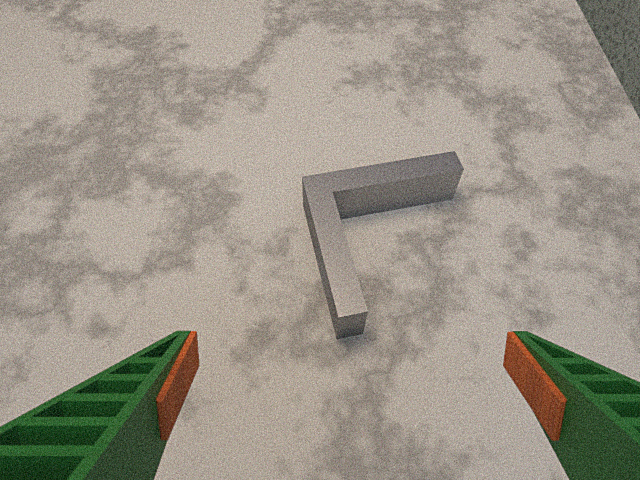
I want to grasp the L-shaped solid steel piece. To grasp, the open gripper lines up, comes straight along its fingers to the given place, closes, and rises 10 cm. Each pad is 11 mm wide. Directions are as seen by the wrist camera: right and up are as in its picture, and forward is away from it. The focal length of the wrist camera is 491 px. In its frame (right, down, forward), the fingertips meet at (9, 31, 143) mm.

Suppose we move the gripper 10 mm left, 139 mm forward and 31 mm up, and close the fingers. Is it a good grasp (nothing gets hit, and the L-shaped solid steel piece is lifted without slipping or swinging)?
Yes

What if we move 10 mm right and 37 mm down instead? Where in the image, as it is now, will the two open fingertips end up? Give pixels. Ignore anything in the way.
(234, 475) and (540, 475)

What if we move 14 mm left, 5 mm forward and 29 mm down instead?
(154, 441) and (451, 441)

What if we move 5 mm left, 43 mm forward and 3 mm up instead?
(214, 315) and (448, 315)

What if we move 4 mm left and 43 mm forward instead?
(215, 323) and (450, 323)
